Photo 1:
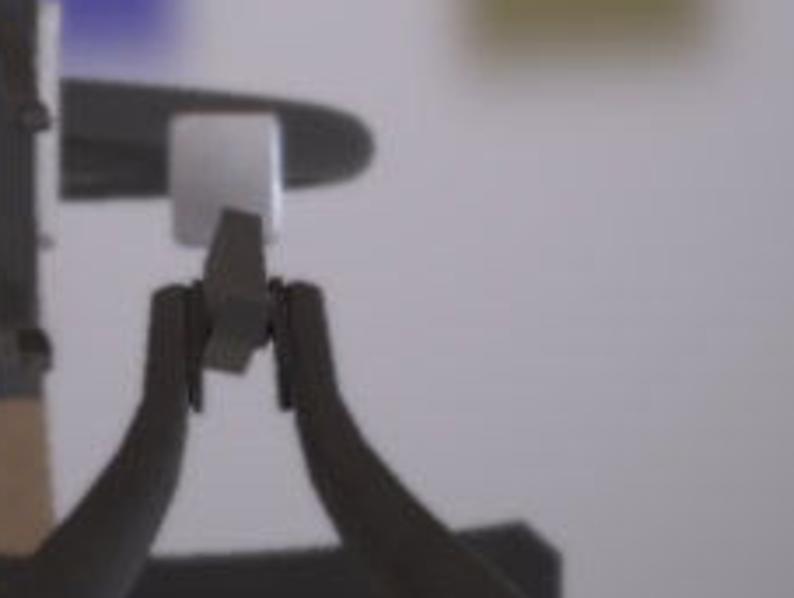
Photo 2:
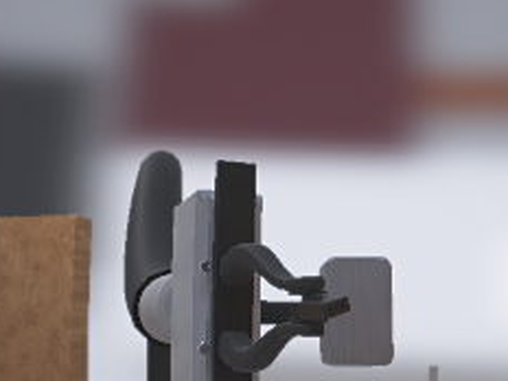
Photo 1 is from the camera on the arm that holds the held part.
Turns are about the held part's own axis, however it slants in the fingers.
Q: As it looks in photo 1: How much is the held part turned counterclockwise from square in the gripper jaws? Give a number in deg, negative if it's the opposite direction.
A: -19
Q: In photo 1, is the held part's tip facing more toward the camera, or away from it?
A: away
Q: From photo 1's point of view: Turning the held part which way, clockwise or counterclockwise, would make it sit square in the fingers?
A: counterclockwise
